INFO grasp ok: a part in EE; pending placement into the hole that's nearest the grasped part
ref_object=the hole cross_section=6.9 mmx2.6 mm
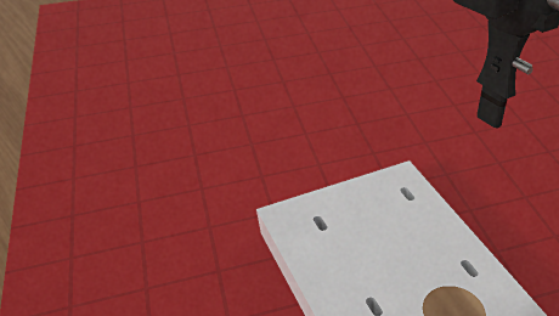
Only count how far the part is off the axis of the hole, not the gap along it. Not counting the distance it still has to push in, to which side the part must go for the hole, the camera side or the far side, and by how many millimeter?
To the far side, 4.0 mm.
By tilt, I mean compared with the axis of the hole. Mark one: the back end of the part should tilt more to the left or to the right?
left
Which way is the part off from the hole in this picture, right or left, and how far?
Right, 1.0 mm
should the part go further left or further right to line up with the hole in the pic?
further left
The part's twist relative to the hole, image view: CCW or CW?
CCW
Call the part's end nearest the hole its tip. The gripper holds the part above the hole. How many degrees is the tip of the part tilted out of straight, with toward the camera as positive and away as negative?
+4°
